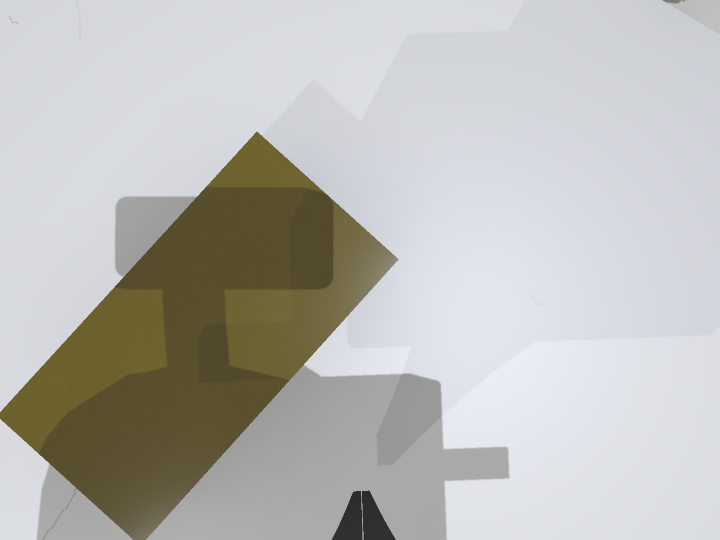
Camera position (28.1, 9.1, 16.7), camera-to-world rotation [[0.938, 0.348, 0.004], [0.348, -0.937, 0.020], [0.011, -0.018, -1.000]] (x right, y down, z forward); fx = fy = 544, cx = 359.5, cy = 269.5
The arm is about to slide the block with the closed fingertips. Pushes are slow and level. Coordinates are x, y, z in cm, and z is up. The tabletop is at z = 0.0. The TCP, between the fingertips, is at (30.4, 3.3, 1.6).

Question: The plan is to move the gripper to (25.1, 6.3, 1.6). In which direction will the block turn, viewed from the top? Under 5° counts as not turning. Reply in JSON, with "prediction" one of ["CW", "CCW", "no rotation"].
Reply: {"prediction": "no rotation"}
